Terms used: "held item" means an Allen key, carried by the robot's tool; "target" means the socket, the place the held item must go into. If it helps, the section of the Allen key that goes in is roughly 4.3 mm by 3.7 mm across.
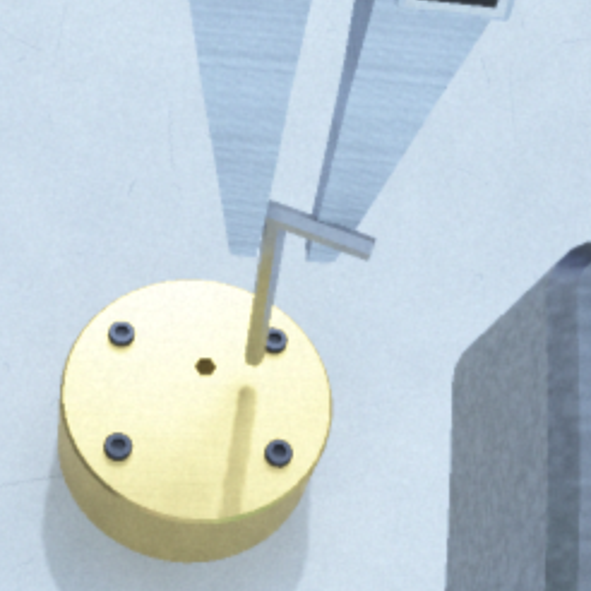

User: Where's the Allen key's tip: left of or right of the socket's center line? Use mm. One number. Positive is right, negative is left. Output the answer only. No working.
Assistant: 9.3
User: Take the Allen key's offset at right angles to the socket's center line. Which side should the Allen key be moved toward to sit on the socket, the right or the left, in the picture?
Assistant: left
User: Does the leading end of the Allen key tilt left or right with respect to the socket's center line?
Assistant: right
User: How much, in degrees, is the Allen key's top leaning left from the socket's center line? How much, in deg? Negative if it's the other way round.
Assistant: 4
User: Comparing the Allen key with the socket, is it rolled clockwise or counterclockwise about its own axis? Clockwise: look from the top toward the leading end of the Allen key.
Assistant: clockwise
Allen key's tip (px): (253, 359)
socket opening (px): (205, 366)
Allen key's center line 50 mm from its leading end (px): (276, 218)
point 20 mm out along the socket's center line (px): (217, 318)
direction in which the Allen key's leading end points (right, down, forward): [0.09, 0.58, 0.81]
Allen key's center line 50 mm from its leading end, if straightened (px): (295, 219)
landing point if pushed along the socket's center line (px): (249, 371)
